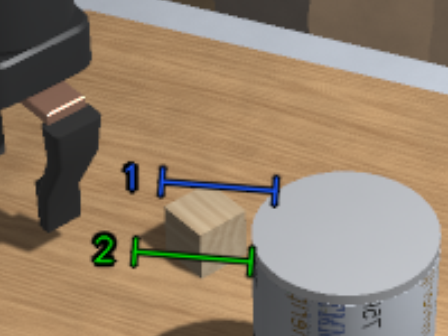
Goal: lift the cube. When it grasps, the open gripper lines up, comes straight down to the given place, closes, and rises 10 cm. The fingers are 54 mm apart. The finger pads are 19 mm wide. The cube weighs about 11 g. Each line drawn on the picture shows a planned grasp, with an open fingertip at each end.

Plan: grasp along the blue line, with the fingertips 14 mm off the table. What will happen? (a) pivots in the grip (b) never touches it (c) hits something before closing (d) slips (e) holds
b
